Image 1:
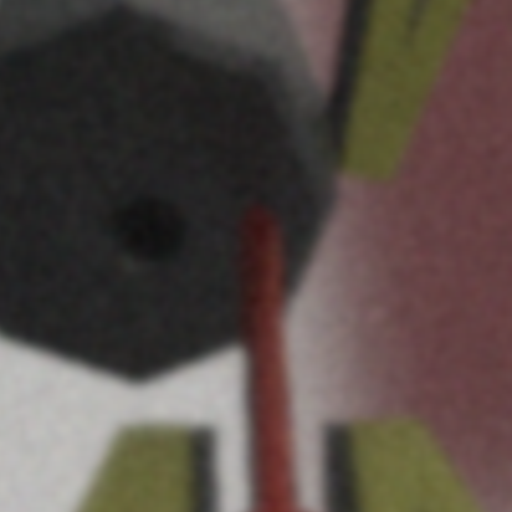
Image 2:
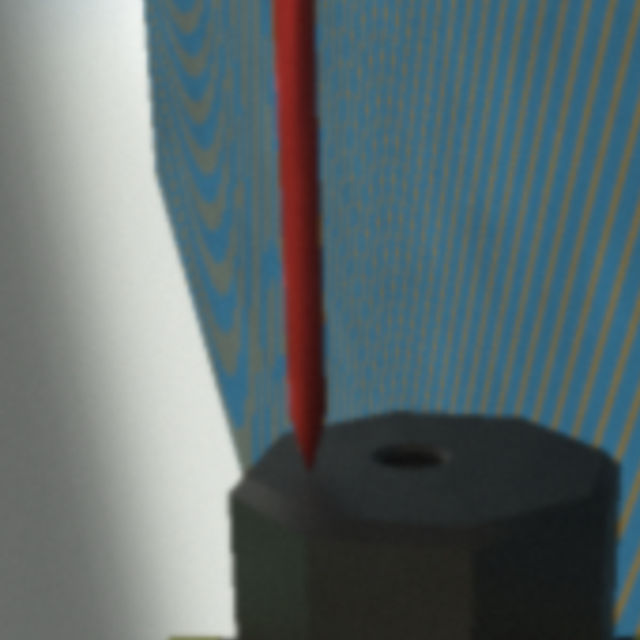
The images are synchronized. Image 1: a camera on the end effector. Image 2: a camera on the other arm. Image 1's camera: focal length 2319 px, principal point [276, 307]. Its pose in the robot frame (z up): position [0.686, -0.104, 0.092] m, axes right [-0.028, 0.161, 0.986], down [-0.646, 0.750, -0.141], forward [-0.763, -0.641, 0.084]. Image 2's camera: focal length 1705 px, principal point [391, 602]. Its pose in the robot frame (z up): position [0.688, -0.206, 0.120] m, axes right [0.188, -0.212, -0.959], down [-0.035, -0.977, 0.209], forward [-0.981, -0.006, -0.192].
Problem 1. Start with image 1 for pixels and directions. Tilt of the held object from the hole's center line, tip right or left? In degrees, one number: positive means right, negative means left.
0

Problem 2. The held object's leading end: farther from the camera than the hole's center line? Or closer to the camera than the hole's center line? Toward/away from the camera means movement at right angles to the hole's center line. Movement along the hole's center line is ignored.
closer

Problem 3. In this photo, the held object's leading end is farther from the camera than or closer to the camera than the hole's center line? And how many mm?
closer, 1.8 mm

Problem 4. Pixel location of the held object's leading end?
[255, 206]

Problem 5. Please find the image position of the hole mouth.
[145, 233]

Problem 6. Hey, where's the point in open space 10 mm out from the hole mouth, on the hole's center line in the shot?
[142, 303]

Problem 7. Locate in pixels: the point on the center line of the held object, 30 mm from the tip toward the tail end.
[270, 446]

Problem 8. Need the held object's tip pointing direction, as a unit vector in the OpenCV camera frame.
[-0.03, -0.42, 0.91]

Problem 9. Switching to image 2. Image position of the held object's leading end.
[309, 469]

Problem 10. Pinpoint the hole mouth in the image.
[411, 455]

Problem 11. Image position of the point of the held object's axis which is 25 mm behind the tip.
[295, 38]

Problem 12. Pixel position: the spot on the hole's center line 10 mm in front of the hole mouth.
[409, 297]

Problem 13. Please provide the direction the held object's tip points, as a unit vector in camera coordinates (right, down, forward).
[0.01, 0.92, 0.39]

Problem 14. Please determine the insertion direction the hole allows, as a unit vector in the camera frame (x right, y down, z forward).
[0.01, 0.92, 0.39]

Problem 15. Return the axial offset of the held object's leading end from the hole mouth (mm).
0.2 mm

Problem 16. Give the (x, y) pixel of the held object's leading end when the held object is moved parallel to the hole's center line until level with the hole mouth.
[309, 471]

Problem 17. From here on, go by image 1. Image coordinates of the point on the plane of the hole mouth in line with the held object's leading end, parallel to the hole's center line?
[255, 205]

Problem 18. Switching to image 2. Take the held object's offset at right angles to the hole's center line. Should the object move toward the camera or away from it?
away
